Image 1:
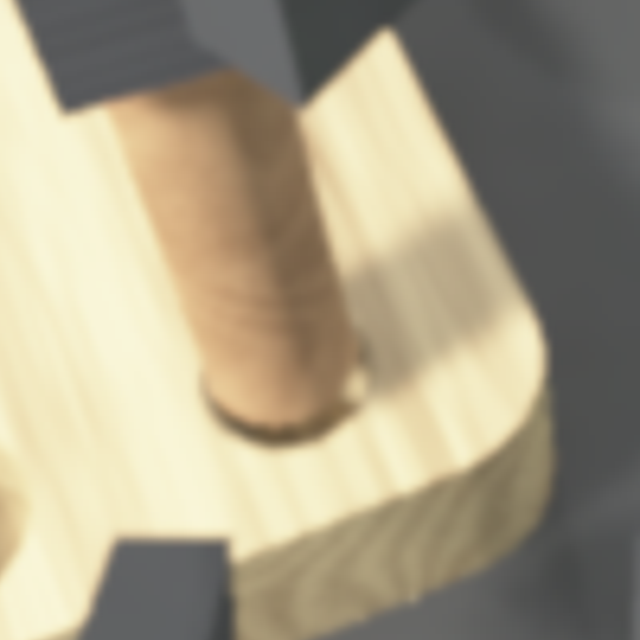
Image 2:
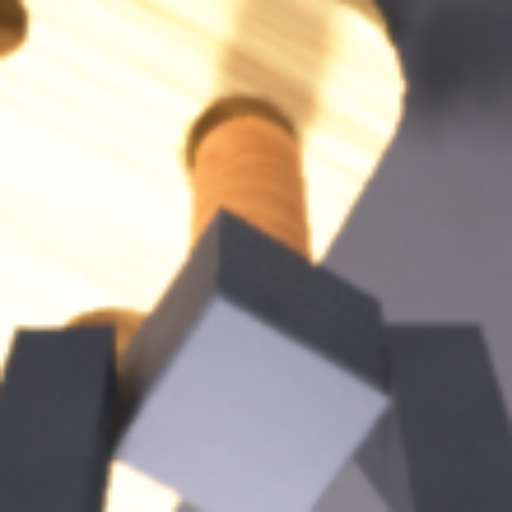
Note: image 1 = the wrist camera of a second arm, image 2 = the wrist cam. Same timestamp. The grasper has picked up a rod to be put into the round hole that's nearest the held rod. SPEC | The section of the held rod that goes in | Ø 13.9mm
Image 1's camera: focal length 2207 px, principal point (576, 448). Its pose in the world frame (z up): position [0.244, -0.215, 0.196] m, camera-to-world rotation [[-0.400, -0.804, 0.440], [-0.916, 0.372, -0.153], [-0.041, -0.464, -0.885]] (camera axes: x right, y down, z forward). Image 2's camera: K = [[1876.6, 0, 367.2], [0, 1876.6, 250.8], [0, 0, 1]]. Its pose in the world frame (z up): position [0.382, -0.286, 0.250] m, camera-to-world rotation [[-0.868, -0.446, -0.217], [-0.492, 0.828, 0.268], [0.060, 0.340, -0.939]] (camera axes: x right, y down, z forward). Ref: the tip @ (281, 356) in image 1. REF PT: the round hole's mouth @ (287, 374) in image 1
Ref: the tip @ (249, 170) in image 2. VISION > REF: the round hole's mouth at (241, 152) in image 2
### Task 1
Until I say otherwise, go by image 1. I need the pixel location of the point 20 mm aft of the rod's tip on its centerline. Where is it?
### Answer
(242, 233)

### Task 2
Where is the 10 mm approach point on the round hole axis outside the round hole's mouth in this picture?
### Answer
(269, 318)

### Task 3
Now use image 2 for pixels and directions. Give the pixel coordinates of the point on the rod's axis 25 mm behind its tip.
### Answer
(249, 237)

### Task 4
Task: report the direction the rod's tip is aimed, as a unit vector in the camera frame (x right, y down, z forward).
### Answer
[-0.06, -0.34, 0.94]

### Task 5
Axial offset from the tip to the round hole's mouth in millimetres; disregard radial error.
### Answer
5 mm

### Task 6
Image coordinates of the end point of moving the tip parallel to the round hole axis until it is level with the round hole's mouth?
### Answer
(249, 158)

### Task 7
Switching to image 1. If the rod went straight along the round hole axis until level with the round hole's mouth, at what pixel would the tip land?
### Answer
(290, 386)

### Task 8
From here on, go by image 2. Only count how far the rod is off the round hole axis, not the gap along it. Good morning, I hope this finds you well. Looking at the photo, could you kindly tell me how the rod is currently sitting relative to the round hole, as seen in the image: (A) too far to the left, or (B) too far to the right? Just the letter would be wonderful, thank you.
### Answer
B

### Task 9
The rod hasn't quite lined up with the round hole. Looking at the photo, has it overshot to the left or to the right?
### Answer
It has overshot to the right.

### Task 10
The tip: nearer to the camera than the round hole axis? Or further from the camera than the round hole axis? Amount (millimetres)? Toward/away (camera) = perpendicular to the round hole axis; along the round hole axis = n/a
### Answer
1 mm further

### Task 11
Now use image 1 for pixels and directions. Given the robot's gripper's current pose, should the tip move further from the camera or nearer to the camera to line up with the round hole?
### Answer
Further
